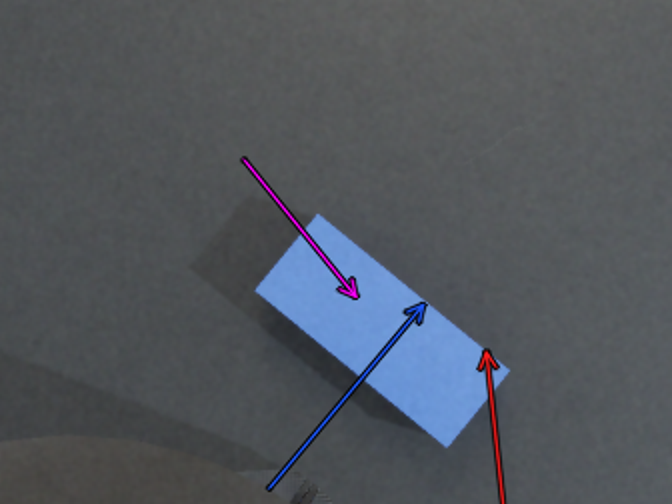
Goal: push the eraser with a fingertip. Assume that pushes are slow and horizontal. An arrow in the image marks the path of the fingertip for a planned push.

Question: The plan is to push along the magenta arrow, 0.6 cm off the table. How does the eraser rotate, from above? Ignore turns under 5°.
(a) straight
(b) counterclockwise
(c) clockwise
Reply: a

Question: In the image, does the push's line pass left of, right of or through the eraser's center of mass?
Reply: Through it

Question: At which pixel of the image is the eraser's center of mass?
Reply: (383, 330)

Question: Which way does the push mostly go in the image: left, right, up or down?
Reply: down

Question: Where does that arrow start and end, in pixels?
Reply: From (244, 159) to (355, 296)
